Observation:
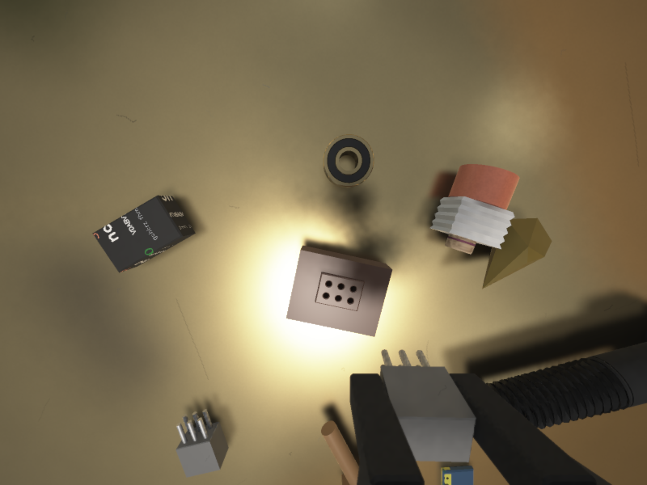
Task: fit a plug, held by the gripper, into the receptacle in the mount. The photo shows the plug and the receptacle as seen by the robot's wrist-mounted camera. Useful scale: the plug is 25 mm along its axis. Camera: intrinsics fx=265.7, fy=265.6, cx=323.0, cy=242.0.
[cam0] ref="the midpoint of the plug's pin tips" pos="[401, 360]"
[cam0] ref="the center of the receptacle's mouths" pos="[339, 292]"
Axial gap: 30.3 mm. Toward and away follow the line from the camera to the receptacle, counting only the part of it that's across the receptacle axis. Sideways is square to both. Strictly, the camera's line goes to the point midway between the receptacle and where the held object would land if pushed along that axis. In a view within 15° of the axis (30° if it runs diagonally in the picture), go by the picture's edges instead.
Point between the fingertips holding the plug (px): [412, 388]
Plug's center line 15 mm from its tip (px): [417, 401]
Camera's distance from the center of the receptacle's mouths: 10.9 cm
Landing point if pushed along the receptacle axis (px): [379, 317]
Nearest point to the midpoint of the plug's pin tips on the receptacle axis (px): [346, 326]
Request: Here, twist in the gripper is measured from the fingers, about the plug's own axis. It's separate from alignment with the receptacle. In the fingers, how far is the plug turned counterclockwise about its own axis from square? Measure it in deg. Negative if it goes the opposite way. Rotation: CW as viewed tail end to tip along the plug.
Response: 0
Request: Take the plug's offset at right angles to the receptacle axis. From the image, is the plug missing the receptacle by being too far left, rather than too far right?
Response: No
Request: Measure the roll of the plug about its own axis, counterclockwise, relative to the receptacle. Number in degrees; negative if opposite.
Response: 12
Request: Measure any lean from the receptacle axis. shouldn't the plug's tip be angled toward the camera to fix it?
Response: no
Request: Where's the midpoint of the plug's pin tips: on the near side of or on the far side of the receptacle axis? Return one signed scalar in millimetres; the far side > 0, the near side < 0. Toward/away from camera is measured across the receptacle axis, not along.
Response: 15.4
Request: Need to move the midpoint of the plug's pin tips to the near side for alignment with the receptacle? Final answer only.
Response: Yes
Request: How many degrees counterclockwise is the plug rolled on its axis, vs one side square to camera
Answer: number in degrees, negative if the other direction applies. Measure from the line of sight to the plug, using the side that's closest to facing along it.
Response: -22
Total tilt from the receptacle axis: 5 deg
